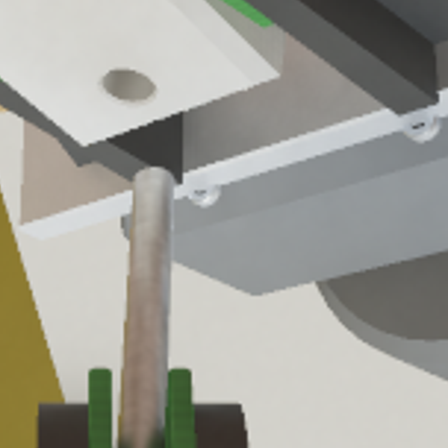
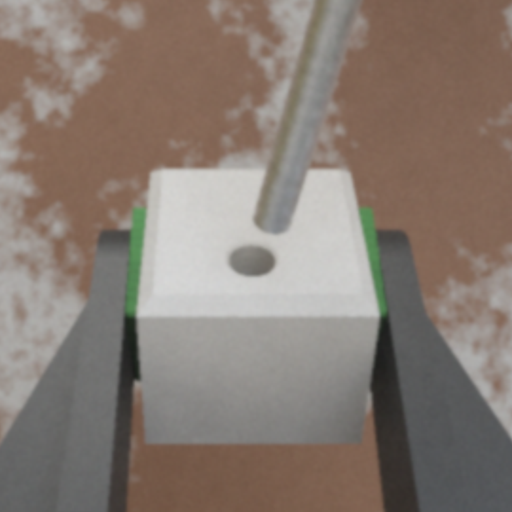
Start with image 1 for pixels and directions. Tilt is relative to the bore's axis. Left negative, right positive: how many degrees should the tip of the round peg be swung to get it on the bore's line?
5°
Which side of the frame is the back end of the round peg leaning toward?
Right
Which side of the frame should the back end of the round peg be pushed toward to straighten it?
Left
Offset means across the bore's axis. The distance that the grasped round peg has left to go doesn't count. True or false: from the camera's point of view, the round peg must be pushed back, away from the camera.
False
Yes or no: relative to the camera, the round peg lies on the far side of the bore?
Yes
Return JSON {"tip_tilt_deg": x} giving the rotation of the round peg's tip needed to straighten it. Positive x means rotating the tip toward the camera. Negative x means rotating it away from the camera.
{"tip_tilt_deg": 12}
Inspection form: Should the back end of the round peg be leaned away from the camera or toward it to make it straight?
The back end should be leaned 12° away from the camera.
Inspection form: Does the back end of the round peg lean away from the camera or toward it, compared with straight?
The back end leans 12° toward the camera.
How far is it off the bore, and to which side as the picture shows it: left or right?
5.0 mm to the right
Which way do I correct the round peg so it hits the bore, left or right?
left
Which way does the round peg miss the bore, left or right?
right
